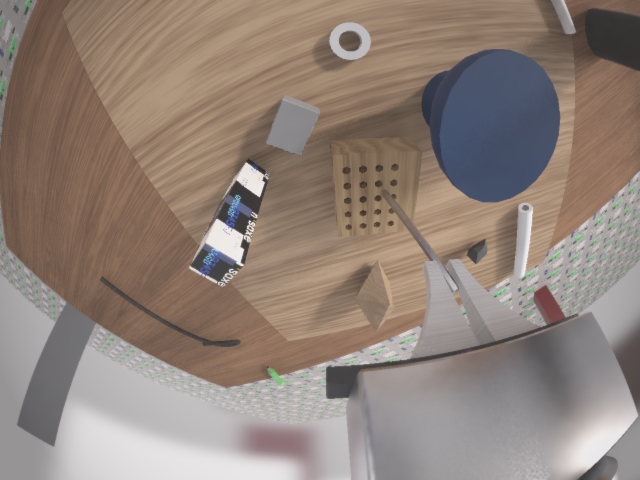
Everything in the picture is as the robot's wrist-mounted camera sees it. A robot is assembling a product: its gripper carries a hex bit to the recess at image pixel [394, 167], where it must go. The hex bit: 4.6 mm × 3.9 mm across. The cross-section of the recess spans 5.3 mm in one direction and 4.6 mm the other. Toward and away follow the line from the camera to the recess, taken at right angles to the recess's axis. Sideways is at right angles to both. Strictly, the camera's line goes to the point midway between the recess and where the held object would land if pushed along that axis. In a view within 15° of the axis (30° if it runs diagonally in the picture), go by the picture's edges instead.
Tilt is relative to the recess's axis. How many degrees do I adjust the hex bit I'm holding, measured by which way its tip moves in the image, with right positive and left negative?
9°
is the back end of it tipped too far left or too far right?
right
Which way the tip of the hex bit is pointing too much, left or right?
It points too much to the left.
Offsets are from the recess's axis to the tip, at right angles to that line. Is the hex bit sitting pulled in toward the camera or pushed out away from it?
Pushed out away from the camera, 10.0 mm.
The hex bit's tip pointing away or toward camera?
toward
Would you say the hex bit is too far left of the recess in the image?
Yes
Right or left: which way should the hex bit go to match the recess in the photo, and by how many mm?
Right, 13.4 mm
